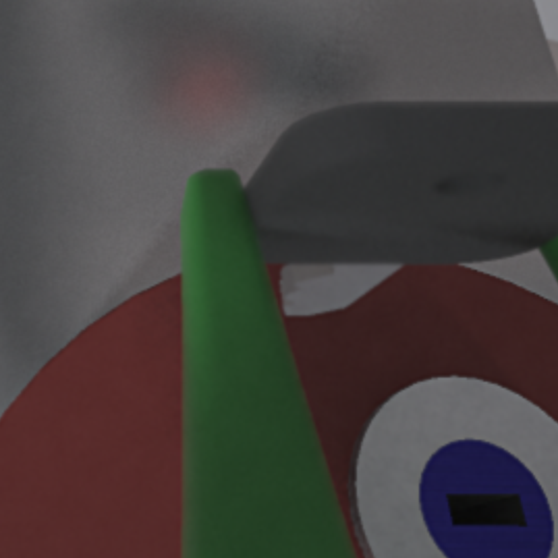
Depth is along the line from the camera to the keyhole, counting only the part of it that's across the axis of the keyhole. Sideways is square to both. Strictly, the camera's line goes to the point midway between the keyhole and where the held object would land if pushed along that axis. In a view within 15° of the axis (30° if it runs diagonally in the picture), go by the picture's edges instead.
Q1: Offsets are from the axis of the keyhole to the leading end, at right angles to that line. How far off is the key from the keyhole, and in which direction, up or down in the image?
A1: 23 mm up
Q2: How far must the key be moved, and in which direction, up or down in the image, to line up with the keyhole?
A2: 23 mm down
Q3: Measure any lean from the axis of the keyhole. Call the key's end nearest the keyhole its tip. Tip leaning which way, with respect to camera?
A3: Away from the camera.
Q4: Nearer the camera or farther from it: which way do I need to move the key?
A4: Farther from it.
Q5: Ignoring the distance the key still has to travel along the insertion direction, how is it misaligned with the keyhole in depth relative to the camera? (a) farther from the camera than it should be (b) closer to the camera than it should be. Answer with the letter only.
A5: b
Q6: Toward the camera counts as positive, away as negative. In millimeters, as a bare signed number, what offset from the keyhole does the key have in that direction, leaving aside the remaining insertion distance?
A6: 11
